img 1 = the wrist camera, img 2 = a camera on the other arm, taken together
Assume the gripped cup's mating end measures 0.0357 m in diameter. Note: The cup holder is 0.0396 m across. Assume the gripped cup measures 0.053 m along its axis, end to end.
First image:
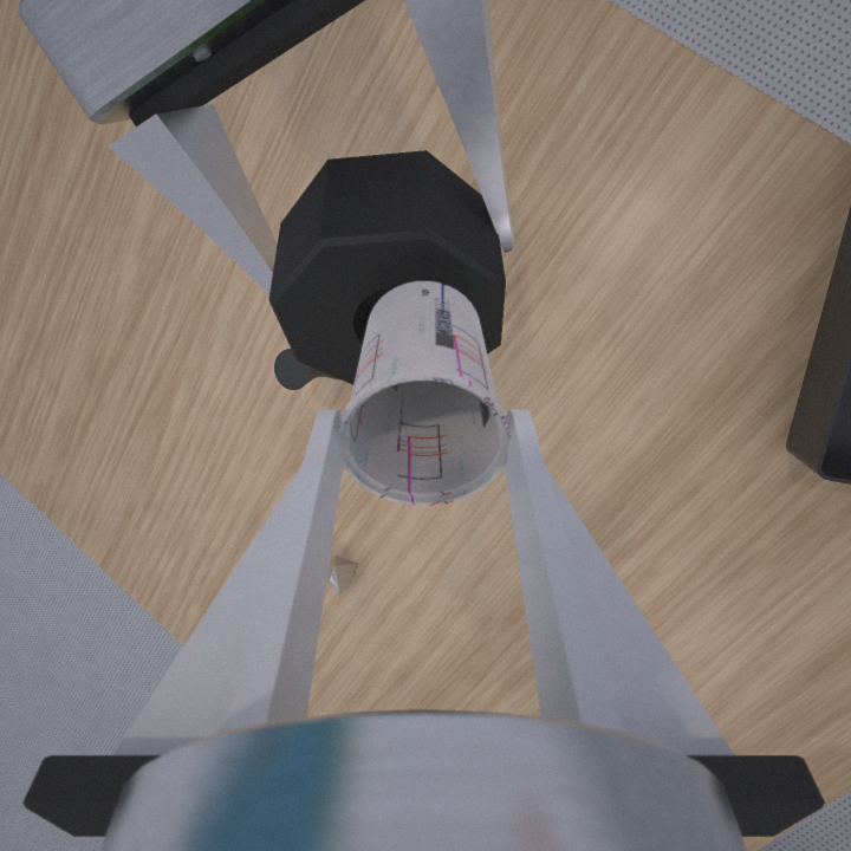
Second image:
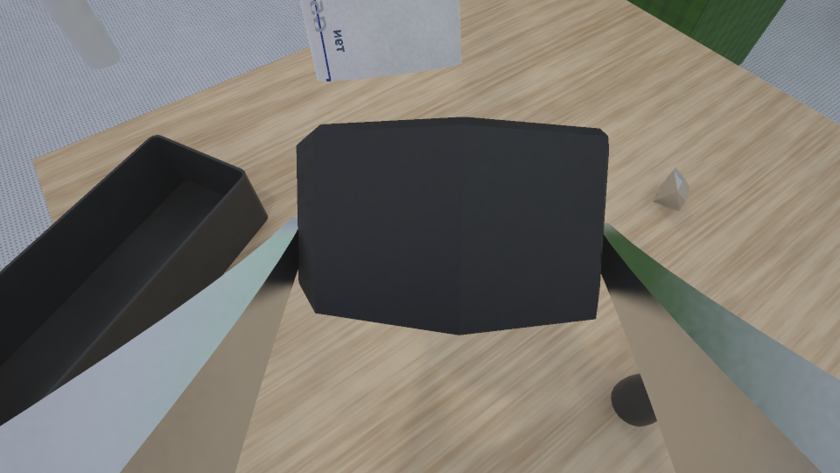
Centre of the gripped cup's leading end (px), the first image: [423, 334]
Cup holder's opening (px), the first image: [409, 325]
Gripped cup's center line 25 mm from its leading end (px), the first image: [423, 380]
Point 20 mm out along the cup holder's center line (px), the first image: [410, 371]
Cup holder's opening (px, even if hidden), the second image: [430, 142]
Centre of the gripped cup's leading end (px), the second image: [389, 71]
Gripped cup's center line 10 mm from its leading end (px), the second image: [384, 26]
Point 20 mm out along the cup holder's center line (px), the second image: [431, 66]
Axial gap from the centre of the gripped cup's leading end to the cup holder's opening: 15.9 mm
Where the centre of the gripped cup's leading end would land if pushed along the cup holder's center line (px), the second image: [389, 136]
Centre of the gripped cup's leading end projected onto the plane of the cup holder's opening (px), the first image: [422, 296]

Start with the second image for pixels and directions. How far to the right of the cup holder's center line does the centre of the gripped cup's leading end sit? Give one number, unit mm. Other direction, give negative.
-10.9

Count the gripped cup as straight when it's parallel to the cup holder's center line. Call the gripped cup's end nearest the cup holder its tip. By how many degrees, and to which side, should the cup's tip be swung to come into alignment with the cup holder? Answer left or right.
8 degrees, left

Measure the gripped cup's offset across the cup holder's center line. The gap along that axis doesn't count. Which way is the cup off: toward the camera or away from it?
Toward the camera, 10.0 mm.

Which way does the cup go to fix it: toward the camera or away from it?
Away from the camera, 10.0 mm.

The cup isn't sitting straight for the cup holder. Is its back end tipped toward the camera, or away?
Toward

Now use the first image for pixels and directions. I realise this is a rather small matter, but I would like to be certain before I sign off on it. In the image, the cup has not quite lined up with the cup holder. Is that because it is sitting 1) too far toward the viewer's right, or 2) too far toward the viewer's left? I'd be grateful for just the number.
1

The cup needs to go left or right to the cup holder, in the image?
Left
